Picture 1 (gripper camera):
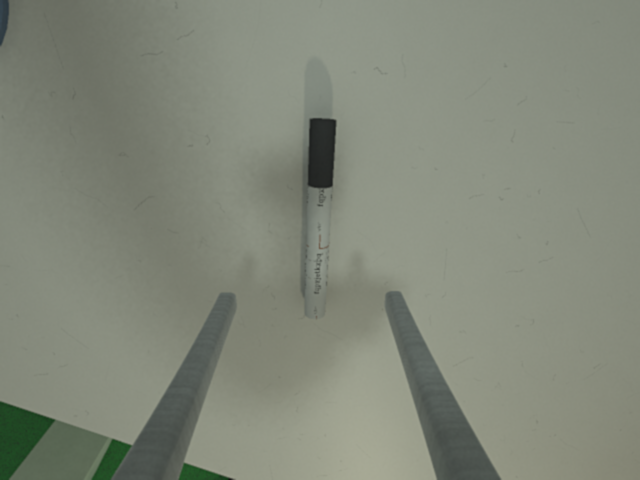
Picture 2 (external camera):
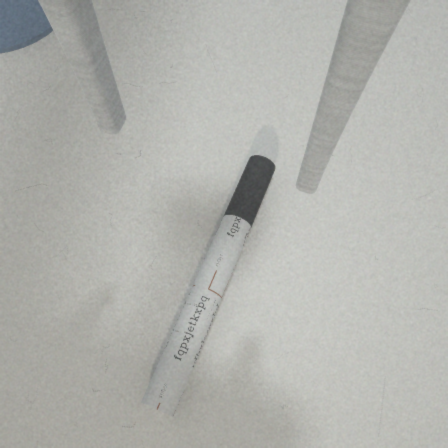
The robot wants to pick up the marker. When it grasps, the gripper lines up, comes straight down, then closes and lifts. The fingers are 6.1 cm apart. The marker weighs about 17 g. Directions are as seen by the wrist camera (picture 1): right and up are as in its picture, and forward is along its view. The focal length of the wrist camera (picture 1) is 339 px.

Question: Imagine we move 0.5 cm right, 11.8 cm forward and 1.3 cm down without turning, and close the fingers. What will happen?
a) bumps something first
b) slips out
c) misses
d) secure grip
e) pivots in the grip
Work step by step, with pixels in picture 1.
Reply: Open fingertips: [280, 289] and [361, 289]
Their height above the table: 0.2 cm
Way in: clear.
The fingers overlap it by 1.4 cm from their tips.
Width at the pads: 1.5 cm
Once gripped, the pads press on it head-on.
Weight: about 17 g
Center of mass: [318, 227], 5.3 cm horizontally from the middle of where it's gripped
The pads can hold that.
Answer: d

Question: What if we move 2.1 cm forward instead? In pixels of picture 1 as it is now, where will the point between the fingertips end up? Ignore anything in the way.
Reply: [312, 292]

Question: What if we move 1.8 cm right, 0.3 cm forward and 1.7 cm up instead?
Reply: [354, 257]

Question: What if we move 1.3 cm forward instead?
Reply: [311, 295]

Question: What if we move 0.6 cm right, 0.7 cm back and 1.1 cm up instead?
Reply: [324, 276]
